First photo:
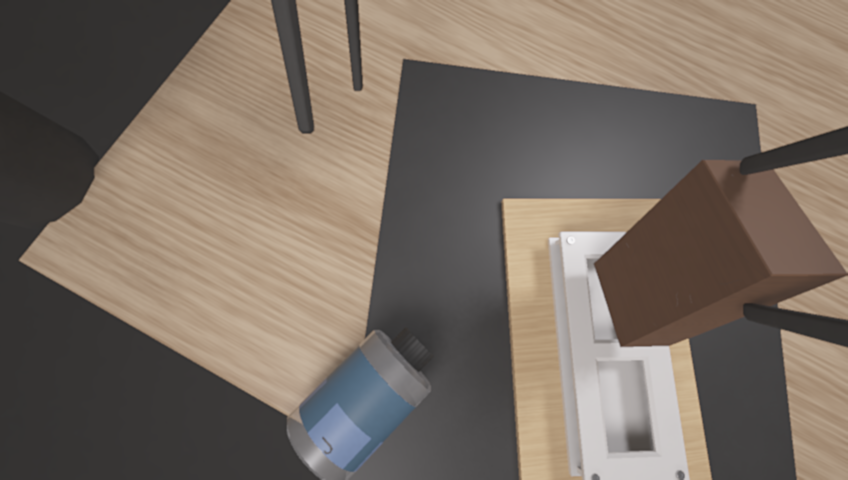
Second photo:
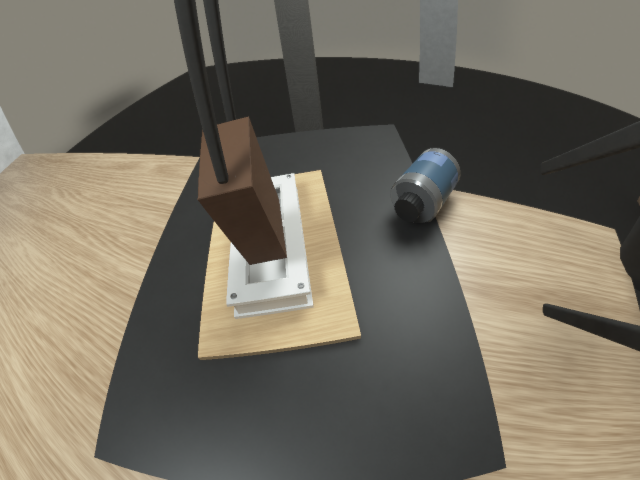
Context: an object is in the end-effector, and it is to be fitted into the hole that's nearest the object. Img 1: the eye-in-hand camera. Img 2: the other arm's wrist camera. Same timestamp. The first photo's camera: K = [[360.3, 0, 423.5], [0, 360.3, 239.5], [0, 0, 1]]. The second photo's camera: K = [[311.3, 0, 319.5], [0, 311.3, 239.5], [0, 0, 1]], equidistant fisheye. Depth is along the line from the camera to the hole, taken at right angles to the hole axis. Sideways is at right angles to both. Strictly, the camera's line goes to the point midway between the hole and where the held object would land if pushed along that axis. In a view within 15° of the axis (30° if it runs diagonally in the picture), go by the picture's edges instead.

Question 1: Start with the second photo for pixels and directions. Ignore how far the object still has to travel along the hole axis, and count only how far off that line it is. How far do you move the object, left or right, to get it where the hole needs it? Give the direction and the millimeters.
4.4 mm left
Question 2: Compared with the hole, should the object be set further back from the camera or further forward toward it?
Further forward
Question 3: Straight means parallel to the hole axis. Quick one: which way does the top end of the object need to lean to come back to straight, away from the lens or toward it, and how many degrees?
Away from the lens, 18°
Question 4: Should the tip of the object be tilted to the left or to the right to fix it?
The tip should be tilted to the left.
